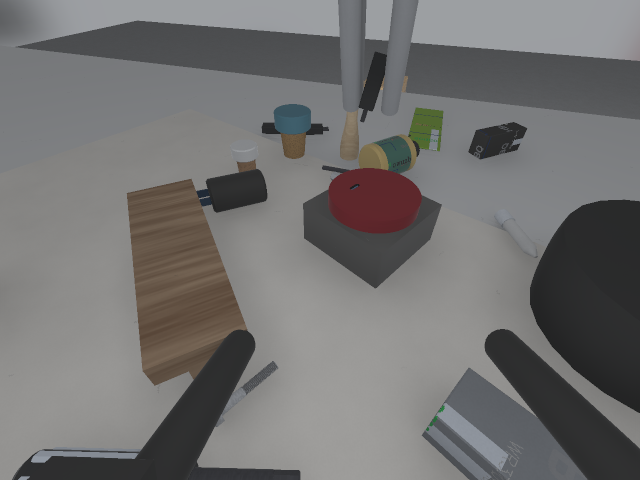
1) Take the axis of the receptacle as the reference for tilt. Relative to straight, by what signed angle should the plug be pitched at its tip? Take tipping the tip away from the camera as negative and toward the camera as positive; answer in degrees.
-14.3°

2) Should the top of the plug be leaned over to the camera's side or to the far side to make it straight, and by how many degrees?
To the camera's side, 14.3 degrees.

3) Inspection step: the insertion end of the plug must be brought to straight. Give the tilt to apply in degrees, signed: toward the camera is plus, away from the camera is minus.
-14.3°

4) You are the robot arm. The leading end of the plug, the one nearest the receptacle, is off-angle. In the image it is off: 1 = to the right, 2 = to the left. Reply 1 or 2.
2
